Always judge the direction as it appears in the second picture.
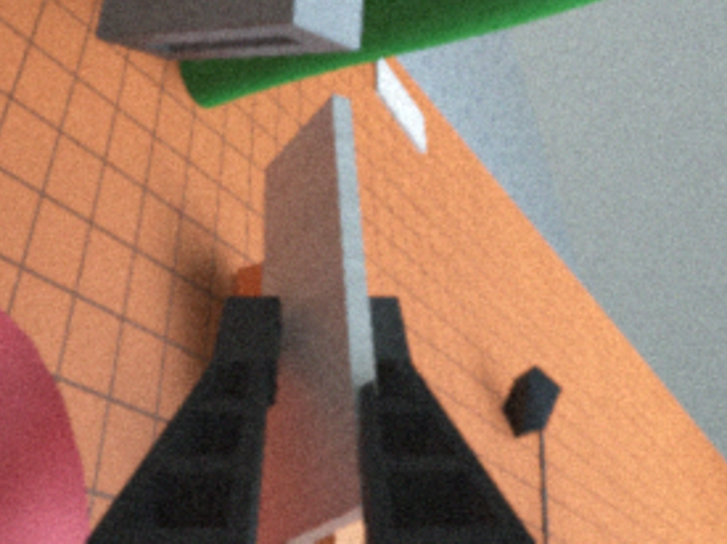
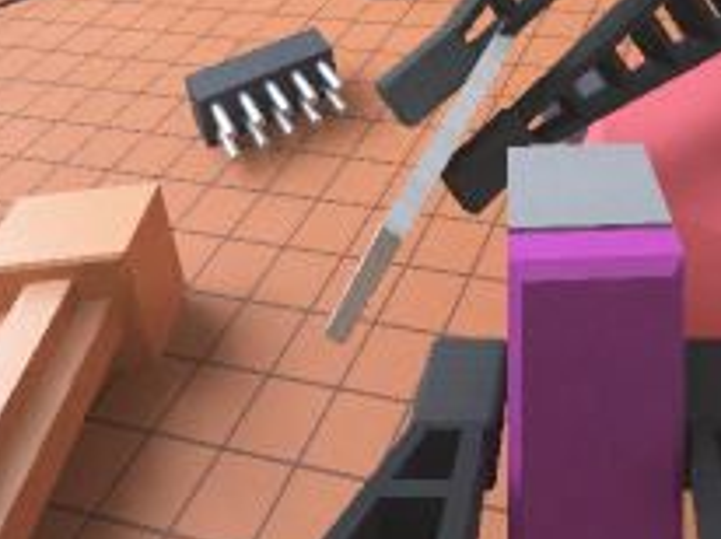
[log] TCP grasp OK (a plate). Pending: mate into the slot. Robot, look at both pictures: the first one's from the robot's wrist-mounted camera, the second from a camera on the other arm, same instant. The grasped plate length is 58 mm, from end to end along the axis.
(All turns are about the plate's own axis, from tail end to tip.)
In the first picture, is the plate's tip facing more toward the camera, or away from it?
Away
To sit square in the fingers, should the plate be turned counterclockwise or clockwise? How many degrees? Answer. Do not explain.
29 degrees clockwise
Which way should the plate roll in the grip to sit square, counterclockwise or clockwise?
Clockwise
